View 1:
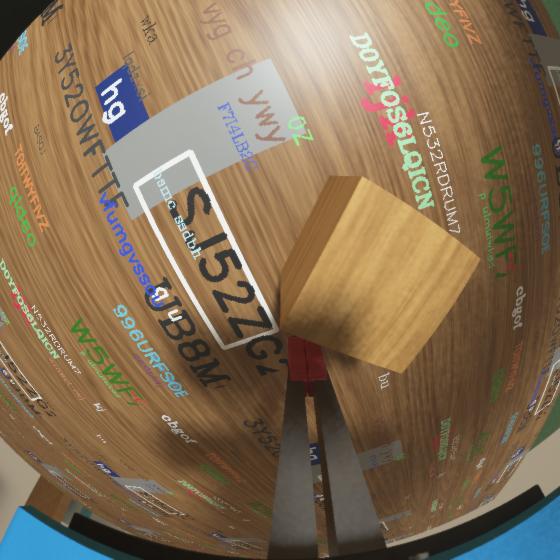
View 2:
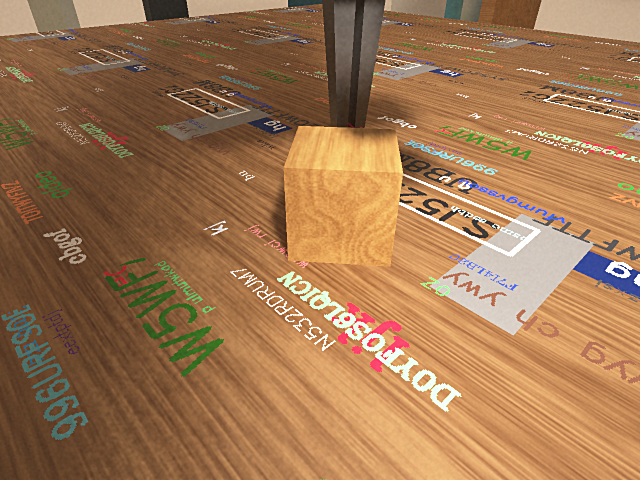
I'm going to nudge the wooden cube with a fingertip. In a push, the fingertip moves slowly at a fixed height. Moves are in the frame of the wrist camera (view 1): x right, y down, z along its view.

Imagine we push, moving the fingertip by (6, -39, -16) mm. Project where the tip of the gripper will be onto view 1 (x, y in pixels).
(320, 262)

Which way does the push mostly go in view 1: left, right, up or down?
up

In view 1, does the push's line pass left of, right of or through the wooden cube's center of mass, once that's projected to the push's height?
Left of it

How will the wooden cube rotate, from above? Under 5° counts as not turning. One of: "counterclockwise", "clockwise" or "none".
clockwise

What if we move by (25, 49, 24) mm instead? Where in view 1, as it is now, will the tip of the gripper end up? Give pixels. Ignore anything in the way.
(337, 409)

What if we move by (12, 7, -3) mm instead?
(329, 360)

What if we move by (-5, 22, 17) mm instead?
(291, 375)
